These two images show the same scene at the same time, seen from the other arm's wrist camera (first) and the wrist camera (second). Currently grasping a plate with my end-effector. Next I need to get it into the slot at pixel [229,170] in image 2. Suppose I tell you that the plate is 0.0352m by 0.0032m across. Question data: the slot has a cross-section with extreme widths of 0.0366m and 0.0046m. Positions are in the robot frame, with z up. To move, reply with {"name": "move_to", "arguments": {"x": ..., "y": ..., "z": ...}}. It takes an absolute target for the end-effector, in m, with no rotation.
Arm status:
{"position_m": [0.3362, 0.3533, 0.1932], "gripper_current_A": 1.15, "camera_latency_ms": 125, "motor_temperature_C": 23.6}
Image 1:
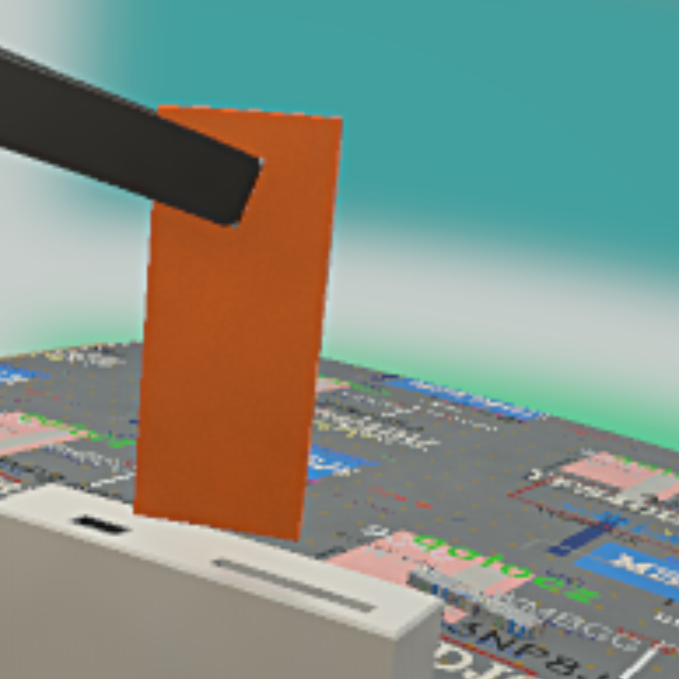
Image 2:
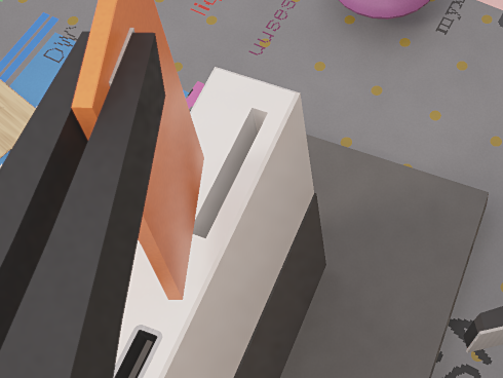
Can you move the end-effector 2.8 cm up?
{"name": "move_to", "arguments": {"x": 0.3362, "y": 0.3533, "z": 0.2212}}

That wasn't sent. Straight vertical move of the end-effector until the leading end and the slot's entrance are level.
{"name": "move_to", "arguments": {"x": 0.3362, "y": 0.3533, "z": 0.1860}}
